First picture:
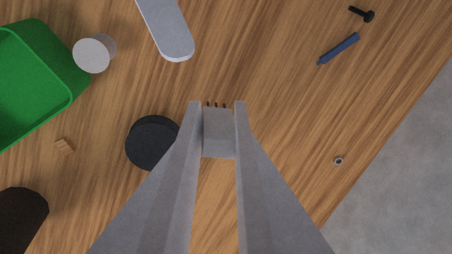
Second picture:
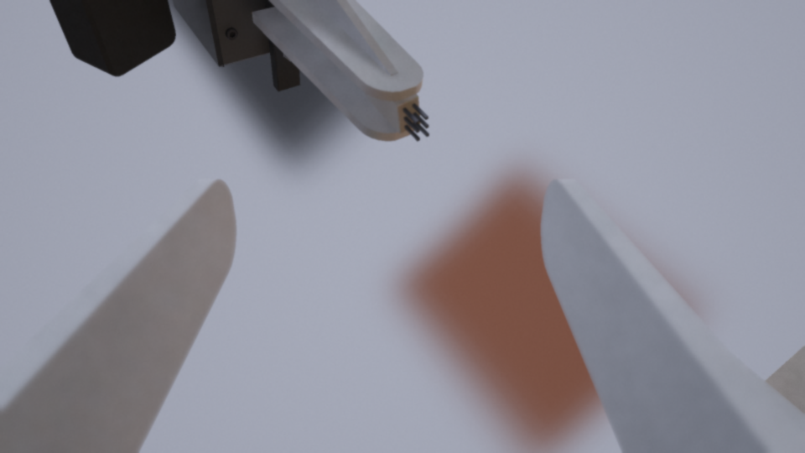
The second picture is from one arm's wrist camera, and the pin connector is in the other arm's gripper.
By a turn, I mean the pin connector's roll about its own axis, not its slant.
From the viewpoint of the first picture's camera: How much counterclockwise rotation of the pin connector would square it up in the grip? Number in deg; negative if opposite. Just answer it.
+9

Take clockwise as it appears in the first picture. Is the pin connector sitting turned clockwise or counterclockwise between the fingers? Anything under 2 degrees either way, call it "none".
Clockwise

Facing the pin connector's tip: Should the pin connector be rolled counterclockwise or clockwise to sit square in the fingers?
Clockwise
